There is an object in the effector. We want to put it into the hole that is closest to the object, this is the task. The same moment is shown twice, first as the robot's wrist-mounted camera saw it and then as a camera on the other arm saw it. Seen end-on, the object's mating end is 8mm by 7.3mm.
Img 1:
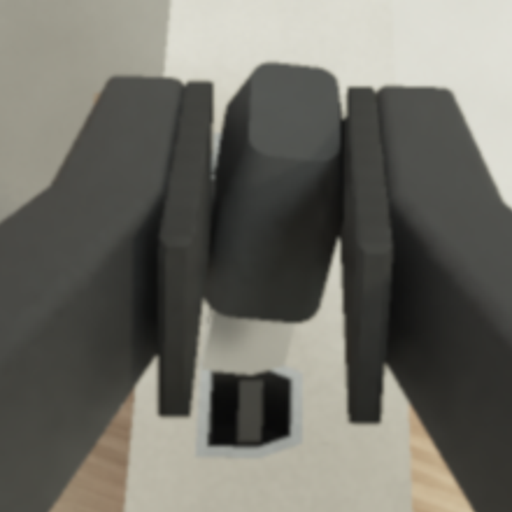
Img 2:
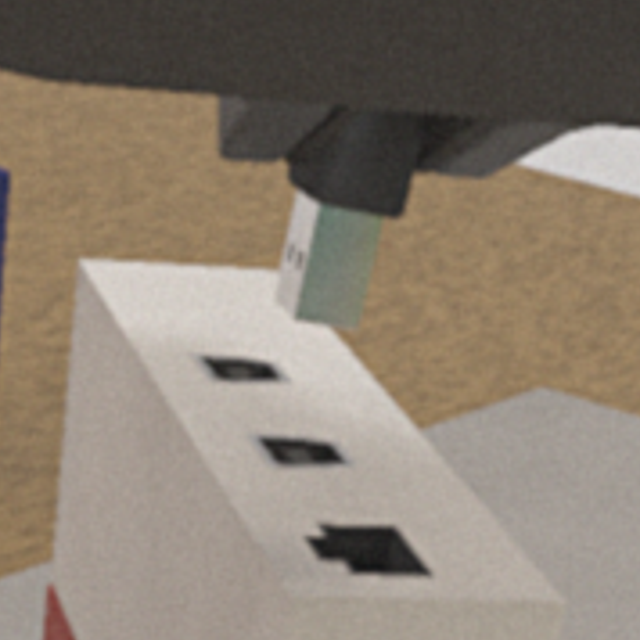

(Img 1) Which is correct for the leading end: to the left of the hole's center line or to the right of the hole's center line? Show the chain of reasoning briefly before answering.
Leading end at (244, 336), hole at (250, 406)
Gap along the axis ≈ 14.8 mm
Pushed straight in, it lands at (243, 418)
Its miss has a component of 7.2 px to the left
Scale that way ≈ 10.37 px/mm
Offset = 7.2 / 10.37 = 0.7 mm
Answer: Left
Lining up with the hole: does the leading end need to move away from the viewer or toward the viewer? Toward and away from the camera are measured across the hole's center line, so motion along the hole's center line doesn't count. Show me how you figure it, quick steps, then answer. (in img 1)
Img 1: leading end at (244, 336), hole at (250, 406)
Img 2: leading end at (317, 317), hole at (302, 452)
Let g be the gap along the axis, d the offset away from img 1's camera, and s the offset to the right in img 1
s ≈ -0.7 mm
In img 1 it looks 6.0 mm out along the axis: 0.48 g + 0.88 d = 6.0
In img 2 it looks 13.6 mm out along the axis: 0.95 g + 0.3 d + 0.09 s = 13.6
Solving: g = 14.8 mm, d = -1.2 mm
Answer: Away
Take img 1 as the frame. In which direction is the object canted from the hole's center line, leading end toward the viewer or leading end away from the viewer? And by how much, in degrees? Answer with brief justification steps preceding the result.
If it were straight, the object would be seen about 31° from end-on
It's seen about 35° from end-on
Its rear end leans 35 - 31 = 4° away from the viewer, so its leading end points toward the viewer
Answer: Toward, 4 degrees
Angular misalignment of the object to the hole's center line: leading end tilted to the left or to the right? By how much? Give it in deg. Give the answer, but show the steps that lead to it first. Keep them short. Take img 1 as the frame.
Leading end at (244, 336)
30 mm back along its center line: (294, 113)
If it were straight, that would be at (247, 128)
The difference has a component of 46.0 px to the right
At about 12.99 px/mm, that's 46.0 / 12.99 = 3.5 mm
Its rear end leans asin(3.5 / 30) = 7° that way, so its leading end points to the left
Answer: Left, 7 degrees
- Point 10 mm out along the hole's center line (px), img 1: (251, 352)
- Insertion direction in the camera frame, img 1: [-0.03, 0.71, 0.71]
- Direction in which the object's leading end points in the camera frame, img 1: [-0.14, 0.74, 0.66]
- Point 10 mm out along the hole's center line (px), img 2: (314, 359)
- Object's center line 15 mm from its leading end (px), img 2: (350, 170)
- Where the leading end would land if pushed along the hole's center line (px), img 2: (299, 456)
